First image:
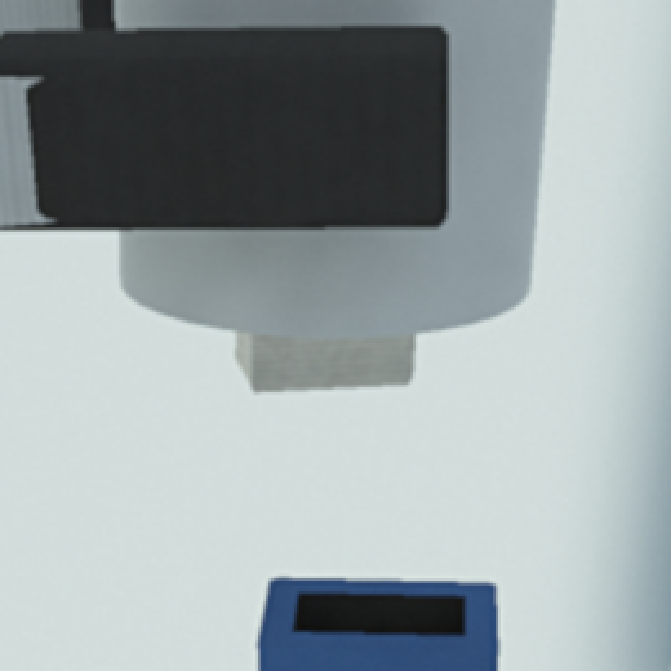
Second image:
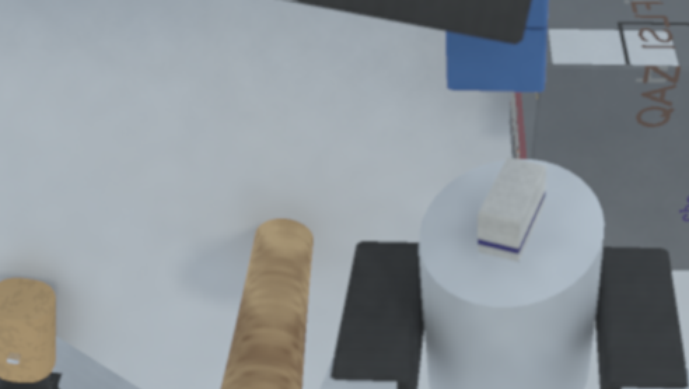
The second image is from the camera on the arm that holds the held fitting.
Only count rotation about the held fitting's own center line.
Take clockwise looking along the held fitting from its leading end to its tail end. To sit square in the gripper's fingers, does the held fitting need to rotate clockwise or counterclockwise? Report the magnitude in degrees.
counterclockwise, 17 degrees
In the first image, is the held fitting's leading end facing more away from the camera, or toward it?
away
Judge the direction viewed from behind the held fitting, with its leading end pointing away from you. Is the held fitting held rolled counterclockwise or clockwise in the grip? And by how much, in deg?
counterclockwise, 17 degrees
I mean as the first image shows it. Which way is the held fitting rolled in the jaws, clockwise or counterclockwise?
counterclockwise
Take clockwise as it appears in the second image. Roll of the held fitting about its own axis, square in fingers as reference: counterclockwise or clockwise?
clockwise
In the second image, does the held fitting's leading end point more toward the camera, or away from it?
toward
